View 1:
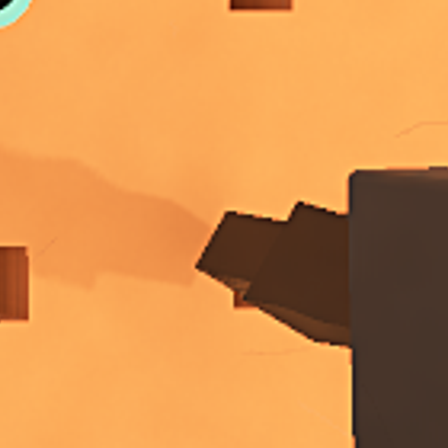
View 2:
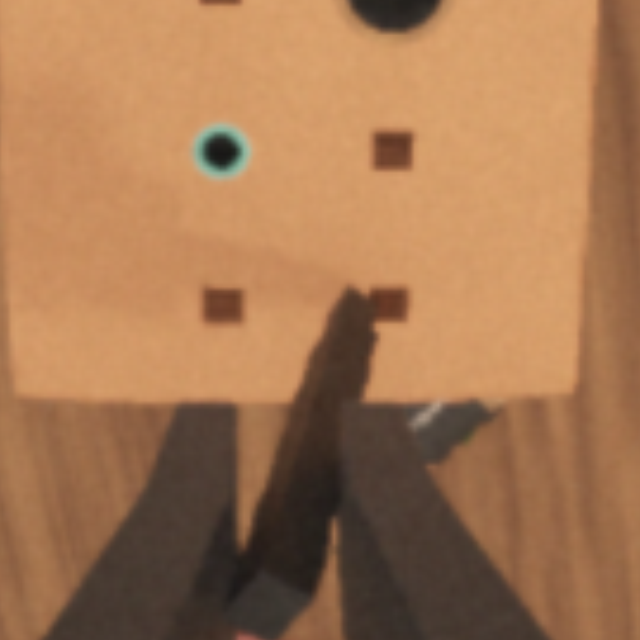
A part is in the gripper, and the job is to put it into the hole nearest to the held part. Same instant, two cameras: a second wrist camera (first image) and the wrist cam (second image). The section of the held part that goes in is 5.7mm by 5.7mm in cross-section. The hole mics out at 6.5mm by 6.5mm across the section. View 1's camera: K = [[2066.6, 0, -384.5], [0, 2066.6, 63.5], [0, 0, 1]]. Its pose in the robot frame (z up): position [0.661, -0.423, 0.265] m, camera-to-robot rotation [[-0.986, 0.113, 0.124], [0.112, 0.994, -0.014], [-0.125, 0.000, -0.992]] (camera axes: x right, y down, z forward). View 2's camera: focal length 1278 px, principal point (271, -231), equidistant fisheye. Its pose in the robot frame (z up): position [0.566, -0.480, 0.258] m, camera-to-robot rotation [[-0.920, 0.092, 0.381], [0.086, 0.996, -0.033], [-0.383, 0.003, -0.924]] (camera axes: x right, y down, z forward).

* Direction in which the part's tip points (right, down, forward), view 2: [0.17, -0.01, 0.99]
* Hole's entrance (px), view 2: (388, 305)
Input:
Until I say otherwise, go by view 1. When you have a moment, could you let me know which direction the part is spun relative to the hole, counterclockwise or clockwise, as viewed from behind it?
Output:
Clockwise
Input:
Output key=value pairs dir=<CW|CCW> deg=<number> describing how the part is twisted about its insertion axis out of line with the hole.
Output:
dir=CW deg=32
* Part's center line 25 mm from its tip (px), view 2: (334, 378)
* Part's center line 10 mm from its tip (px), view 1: (285, 266)
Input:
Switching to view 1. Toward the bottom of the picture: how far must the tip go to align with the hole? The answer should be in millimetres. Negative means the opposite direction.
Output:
+1.0
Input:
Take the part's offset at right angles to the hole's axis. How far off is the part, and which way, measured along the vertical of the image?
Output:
1.0 mm toward the top
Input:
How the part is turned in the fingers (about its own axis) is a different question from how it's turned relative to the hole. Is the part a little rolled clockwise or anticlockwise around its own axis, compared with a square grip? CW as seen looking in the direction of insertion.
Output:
Clockwise
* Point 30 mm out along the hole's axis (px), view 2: (407, 390)
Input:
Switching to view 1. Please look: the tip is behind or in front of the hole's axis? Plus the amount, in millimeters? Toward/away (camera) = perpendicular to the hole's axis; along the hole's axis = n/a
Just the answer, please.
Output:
6.1 mm in front
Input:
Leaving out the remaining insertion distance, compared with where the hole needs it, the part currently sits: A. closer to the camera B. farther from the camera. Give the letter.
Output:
A
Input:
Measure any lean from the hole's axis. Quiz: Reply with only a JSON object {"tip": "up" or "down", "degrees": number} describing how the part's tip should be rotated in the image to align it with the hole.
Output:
{"tip": "down", "degrees": 2}
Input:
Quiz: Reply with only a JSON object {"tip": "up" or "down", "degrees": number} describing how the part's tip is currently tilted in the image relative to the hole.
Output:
{"tip": "up", "degrees": 2}
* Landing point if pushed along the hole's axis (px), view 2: (352, 294)
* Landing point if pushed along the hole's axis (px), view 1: (207, 250)
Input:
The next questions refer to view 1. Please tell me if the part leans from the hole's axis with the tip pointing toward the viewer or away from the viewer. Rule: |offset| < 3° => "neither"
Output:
Away
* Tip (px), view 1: (236, 254)
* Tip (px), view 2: (354, 305)
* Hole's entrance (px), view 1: (265, 271)
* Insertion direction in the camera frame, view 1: [-0.26, 0.01, 0.96]
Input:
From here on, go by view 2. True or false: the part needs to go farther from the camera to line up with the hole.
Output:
True
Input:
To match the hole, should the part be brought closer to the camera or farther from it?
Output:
Farther
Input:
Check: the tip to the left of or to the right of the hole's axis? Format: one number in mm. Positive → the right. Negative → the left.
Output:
-5.3
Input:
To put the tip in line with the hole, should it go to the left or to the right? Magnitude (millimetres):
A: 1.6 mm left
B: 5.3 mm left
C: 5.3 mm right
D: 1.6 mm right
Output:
C
